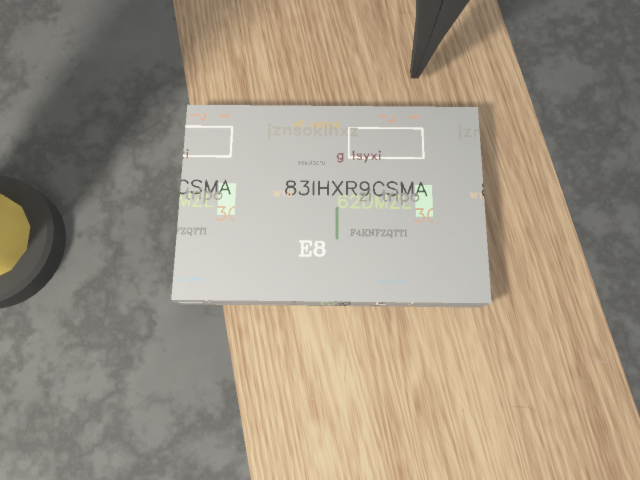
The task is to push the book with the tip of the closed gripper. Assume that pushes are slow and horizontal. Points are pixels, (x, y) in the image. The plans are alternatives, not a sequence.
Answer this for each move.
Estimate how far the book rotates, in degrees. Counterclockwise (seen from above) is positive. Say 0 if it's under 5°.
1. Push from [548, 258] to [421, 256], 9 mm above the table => -6
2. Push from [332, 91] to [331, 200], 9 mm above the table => 0
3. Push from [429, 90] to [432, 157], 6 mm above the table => -13
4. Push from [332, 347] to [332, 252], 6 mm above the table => 0
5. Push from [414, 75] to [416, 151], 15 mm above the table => -12
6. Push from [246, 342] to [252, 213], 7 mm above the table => -24
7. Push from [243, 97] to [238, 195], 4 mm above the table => 24
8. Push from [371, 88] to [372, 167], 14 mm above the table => -12
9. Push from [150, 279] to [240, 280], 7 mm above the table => 9
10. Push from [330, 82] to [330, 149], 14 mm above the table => 0
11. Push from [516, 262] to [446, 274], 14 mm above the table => -7
